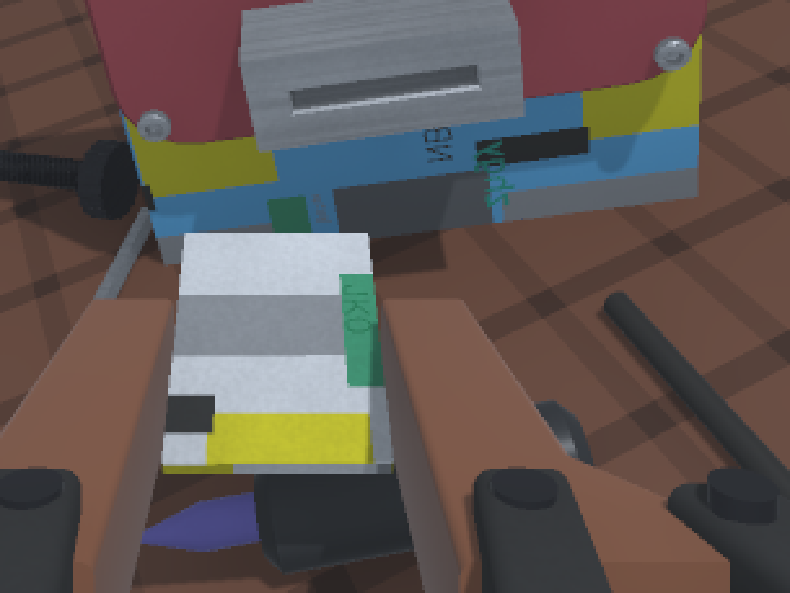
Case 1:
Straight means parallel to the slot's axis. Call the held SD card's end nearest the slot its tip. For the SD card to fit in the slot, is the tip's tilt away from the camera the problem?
No
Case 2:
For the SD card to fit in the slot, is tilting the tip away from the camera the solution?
Yes
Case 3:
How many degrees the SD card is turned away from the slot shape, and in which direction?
10° clockwise
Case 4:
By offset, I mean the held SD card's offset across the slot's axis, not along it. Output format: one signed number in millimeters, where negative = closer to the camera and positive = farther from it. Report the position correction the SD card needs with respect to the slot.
-15
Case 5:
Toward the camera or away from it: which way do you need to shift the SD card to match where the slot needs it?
Toward
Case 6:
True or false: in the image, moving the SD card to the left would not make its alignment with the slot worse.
False
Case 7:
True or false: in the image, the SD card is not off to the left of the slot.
False
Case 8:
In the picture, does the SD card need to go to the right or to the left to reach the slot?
It needs to go to the right.
